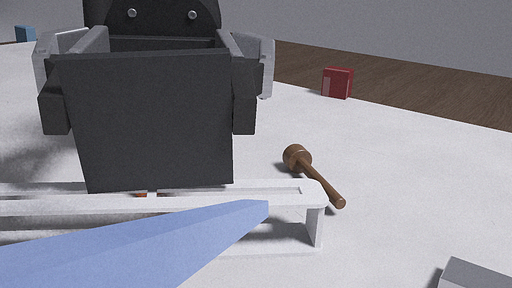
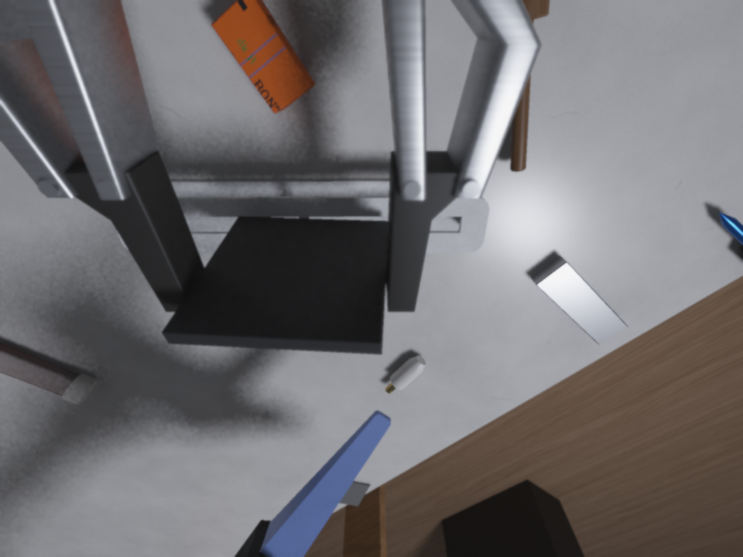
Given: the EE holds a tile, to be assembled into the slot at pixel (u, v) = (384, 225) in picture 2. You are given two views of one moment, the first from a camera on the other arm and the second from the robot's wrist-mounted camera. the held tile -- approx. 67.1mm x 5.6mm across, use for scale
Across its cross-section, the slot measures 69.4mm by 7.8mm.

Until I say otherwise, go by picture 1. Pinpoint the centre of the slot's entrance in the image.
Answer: (229, 191)

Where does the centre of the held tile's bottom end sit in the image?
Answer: (162, 185)

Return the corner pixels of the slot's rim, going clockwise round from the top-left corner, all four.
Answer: (156, 188), (298, 186), (302, 193), (155, 196)

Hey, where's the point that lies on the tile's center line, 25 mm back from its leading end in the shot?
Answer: (156, 141)

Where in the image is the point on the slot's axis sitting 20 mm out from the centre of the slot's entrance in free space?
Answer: (231, 153)

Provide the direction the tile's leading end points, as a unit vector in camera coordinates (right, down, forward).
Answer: [-0.01, 0.83, 0.55]

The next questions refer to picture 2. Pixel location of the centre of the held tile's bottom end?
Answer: (313, 223)

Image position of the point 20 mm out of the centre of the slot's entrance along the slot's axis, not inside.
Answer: (386, 243)

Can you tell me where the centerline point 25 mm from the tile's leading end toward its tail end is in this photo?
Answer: (301, 258)

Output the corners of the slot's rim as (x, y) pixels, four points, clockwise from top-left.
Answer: (308, 217), (461, 216), (459, 232), (309, 233)

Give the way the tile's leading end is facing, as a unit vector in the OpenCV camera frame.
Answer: [0.07, -0.67, 0.74]

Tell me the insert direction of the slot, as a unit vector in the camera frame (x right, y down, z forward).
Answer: [0.00, -0.52, 0.86]

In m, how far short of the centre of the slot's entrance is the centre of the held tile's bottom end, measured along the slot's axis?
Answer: 0.0028 m

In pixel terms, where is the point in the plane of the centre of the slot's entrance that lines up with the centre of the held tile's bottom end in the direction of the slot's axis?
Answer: (314, 221)

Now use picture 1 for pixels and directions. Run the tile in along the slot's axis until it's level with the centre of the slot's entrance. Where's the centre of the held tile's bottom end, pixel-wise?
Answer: (162, 190)

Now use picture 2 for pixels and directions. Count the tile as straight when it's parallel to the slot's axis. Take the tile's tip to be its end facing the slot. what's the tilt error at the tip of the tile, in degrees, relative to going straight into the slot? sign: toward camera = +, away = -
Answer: +12°

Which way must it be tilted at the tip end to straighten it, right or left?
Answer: left

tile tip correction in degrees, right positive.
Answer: -2

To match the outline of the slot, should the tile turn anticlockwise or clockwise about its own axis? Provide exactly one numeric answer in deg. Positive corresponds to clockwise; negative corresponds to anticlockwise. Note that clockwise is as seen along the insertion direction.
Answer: 0
